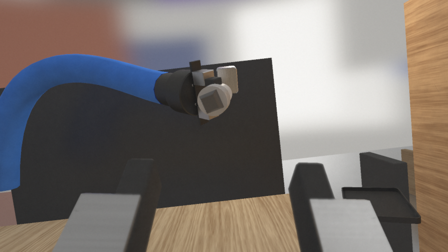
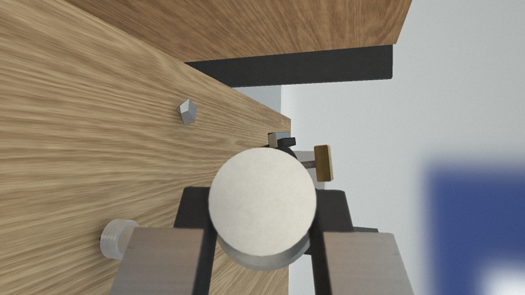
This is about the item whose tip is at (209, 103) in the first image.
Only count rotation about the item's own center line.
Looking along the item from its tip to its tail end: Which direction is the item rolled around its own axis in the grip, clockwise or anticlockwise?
Anticlockwise
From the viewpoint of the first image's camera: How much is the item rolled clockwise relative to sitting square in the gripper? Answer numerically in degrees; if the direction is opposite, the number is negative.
-19
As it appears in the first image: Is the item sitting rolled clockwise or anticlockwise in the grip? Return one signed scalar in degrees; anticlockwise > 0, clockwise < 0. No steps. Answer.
19
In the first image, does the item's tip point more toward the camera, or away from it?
Toward
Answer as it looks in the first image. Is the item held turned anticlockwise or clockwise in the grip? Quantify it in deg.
19 degrees anticlockwise
